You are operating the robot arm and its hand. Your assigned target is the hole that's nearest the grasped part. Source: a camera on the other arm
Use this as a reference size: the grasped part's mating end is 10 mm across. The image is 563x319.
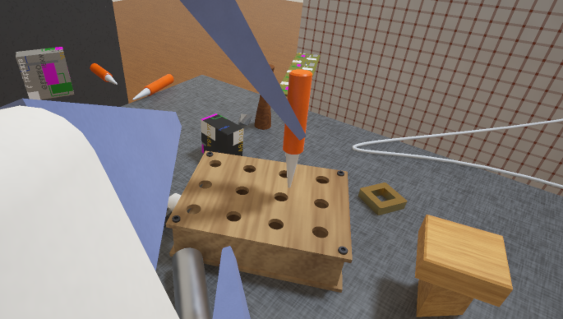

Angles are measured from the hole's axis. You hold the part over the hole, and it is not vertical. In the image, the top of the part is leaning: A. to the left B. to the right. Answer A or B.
A
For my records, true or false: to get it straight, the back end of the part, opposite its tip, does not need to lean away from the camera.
True
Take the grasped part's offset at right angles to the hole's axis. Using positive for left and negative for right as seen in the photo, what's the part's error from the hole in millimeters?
-4.8 mm
